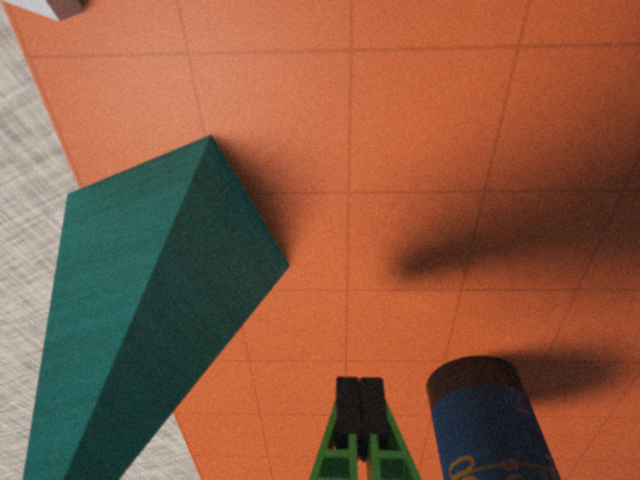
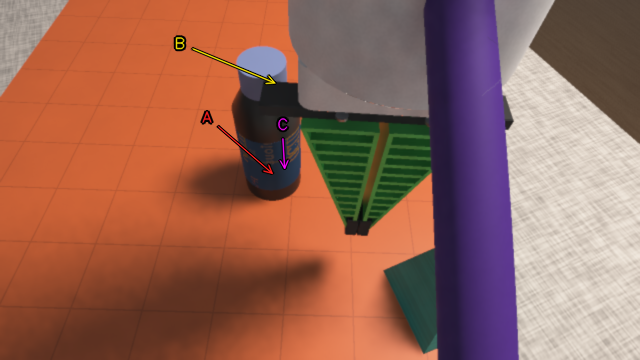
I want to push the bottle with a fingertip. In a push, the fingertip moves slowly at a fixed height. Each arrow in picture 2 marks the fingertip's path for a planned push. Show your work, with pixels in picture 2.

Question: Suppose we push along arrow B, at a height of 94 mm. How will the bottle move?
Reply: Center of mass: [269, 136]
Path: [192, 48] to [274, 82]
The push is 94 mm up, and the edge of the base is 22 mm past the center of mass.
Tipping takes table friction over about 0.2, and most tables have more.
Answer: It starts to tip over.
